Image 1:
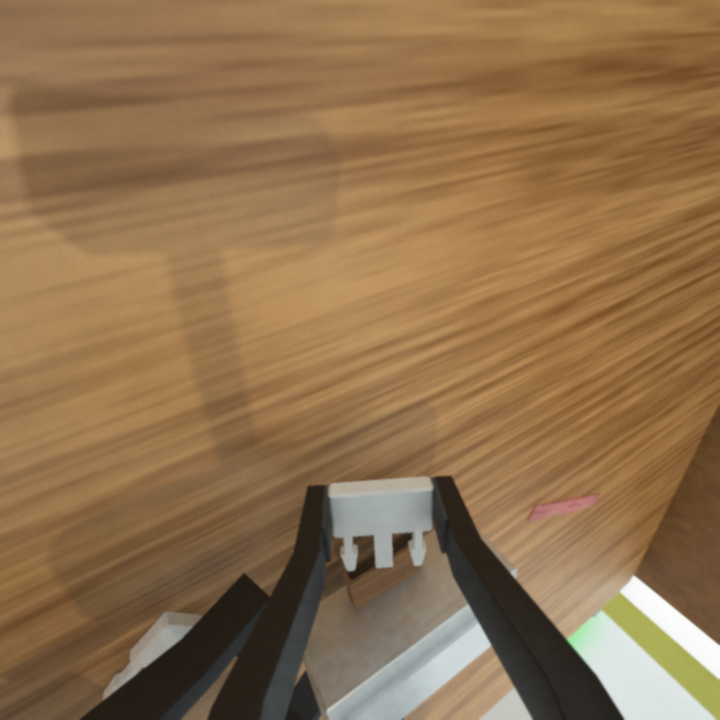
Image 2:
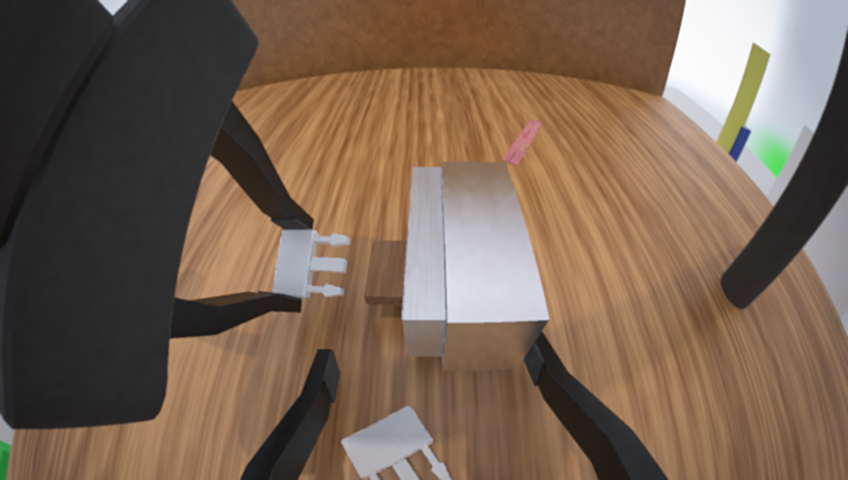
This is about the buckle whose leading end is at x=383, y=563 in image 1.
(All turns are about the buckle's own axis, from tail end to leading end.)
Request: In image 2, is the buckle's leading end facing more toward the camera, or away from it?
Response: Toward
